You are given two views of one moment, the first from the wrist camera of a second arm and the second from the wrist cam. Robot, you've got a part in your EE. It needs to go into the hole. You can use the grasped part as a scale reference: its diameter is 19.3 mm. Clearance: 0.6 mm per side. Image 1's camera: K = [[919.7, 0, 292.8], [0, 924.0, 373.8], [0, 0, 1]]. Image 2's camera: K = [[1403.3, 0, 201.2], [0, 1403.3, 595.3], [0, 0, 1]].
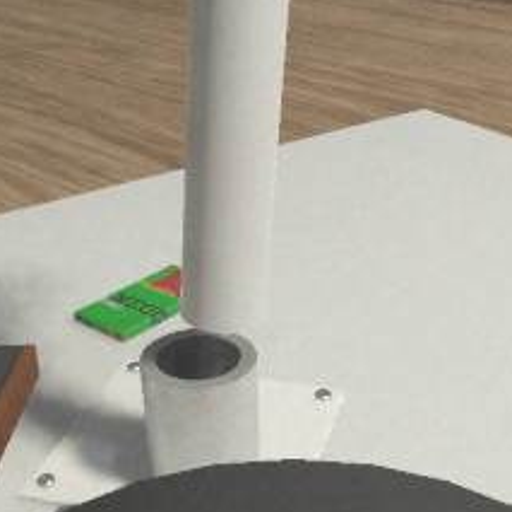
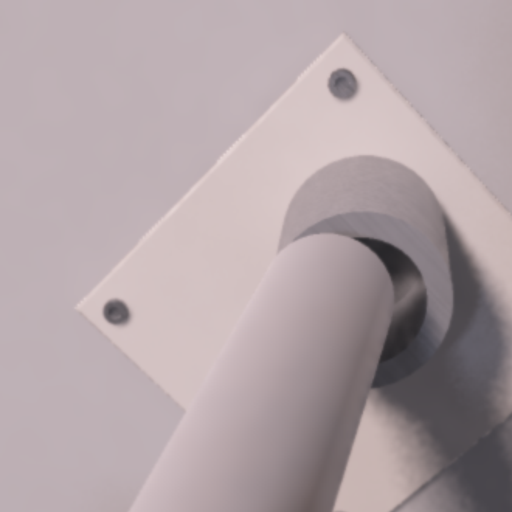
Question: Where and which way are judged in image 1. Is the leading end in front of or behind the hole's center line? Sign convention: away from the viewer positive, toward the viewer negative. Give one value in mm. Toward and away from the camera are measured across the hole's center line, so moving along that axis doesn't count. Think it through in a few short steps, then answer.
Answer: Image 1: leading end at (222, 314), hole at (198, 357)
Image 2: leading end at (327, 299), hole at (359, 303)
Let g be the gap along the axis, d the offset away from image 1's camera, and s the offset to the right in image 1
s ≈ 6.1 mm
In image 1 it looks 9.3 mm out along the axis: 0.86 g + 0.52 d - 0.01 s = 9.3
In image 2 it looks -0.4 mm out along the axis: 0.32 g + 0.87 d - 0.37 s = -0.4
Solving: g = 12.3 mm, d = -2.4 mm
Answer: -2.4

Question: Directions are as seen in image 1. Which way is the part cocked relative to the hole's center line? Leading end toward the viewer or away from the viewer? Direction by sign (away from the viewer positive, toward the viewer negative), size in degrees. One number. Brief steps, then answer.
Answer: If it were straight, the part would be seen about 61° from end-on
It's seen about 64° from end-on
Its tail end leans 64 - 61 = 3° away from the viewer, so its leading end points toward the viewer
Answer: -3

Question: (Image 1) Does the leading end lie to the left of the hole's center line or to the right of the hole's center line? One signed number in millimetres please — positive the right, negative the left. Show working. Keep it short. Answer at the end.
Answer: Leading end at (222, 314), hole at (198, 357)
Gap along the axis ≈ 12.5 mm
Pushed straight in, it lands at (224, 361)
Its miss has a component of 25.9 px to the right
Scale that way ≈ 4.21 px/mm
Offset = 25.9 / 4.21 = 6.2 mm
Answer: +6.2

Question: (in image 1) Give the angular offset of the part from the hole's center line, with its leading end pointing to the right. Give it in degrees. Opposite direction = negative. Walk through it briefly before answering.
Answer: Leading end at (222, 314)
50 mm back along its center line: (234, 92)
If it were straight, that would be at (211, 95)
The difference has a component of 23.5 px to the right
At about 4.94 px/mm, that's 23.5 / 4.94 = 4.8 mm
Its tail end leans asin(4.8 / 50) = 6° that way, so its leading end points to the left
Answer: -6
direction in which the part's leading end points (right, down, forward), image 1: [-0.09, 0.87, 0.48]
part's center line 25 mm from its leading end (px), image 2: (299, 363)
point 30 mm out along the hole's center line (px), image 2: (356, 377)
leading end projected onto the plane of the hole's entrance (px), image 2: (330, 272)
